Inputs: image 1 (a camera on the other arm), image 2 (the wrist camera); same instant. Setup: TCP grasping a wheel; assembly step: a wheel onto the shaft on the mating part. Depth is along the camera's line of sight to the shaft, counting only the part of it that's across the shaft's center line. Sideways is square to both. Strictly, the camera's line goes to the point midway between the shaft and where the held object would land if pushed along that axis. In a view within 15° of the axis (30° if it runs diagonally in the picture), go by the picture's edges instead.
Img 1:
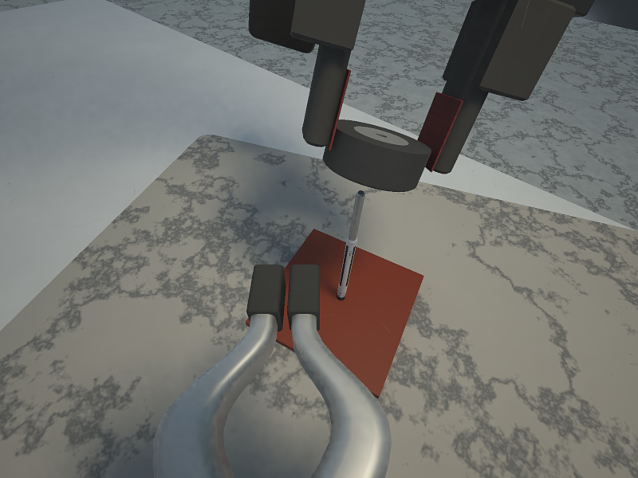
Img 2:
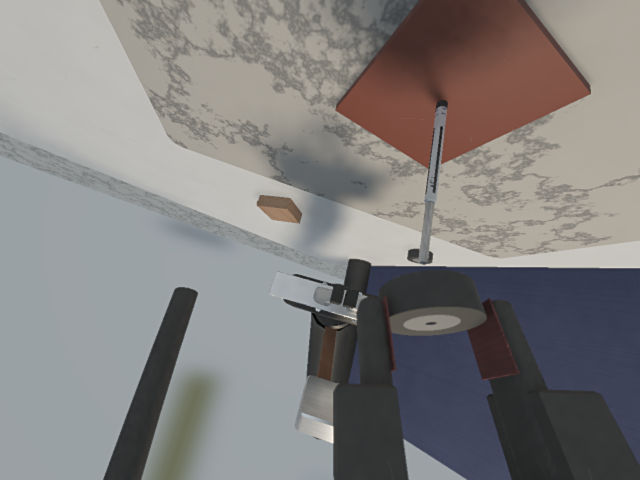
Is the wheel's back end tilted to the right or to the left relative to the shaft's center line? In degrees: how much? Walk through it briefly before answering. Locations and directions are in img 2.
Leading end at (423, 289)
10 mm back along its center line: (428, 310)
If it were straight, that would be at (420, 311)
The difference has a component of 7.0 px to the right
At about 2.39 px/mm, that's 7.0 / 2.39 = 2.9 mm
Its back end leans asin(2.9 / 10) = 17° that way, so its leading end points to the left
Answer: 17° right
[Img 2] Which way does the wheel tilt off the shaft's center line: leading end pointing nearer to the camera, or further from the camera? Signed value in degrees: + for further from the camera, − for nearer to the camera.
14
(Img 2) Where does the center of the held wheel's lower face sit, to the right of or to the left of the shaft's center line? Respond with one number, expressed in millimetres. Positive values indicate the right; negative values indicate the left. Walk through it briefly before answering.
Leading end at (423, 289), shaft at (422, 263)
Gap along the axis ≈ 12.5 mm
Pushed straight on, it lands at (426, 264)
Its miss has a component of 3.7 px to the right
Scale that way ≈ 2.21 px/mm
Offset = 3.7 / 2.21 = 1.7 mm
Answer: 1.7
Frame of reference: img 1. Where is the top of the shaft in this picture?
(361, 192)
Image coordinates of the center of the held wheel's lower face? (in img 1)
(369, 171)
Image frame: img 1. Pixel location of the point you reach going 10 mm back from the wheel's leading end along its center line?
(376, 149)
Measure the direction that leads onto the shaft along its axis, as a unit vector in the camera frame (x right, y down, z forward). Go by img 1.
[-0.04, 0.63, 0.77]
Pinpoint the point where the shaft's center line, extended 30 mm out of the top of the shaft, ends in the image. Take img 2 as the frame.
(415, 326)
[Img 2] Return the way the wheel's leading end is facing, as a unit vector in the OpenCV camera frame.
[0.03, -0.82, 0.57]
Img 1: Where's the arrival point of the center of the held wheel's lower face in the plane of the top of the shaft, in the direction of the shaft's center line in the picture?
(364, 192)
